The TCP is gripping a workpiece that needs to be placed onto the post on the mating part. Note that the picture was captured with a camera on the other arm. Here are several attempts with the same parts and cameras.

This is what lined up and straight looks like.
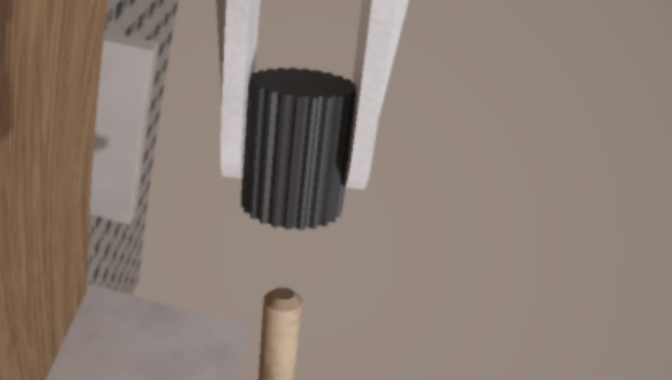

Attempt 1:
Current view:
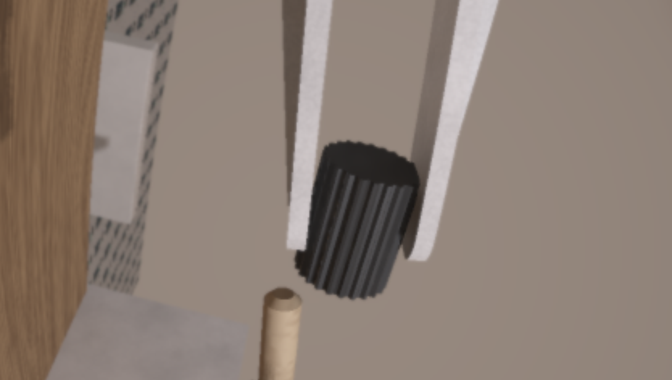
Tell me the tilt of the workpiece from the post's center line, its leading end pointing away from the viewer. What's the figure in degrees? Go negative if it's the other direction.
0.0
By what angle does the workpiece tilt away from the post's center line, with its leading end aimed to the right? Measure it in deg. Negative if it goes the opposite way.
-7.7
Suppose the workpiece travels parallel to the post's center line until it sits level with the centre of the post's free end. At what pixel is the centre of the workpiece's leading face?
[336, 297]
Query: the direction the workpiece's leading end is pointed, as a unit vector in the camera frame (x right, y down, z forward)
[-0.23, 0.84, 0.50]

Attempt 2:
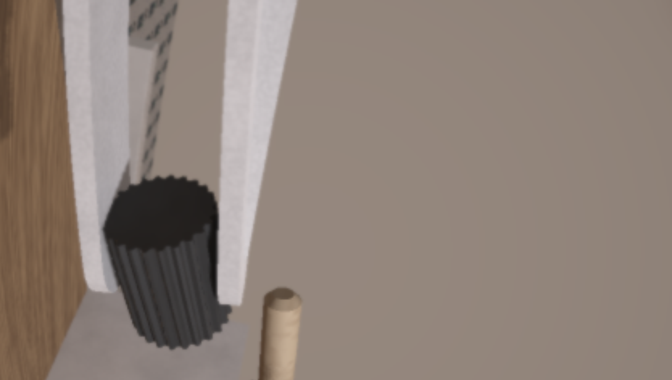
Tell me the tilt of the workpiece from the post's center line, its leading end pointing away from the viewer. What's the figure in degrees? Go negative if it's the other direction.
+13.2
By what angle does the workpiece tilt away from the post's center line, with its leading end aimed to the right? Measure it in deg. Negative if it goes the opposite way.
+7.2
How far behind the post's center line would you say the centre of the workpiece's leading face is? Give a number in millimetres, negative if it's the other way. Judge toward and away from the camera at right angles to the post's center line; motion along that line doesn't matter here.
-10
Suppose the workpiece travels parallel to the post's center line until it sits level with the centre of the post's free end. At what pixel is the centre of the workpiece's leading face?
[181, 320]
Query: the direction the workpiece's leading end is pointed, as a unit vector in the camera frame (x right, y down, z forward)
[0.02, 0.72, 0.69]
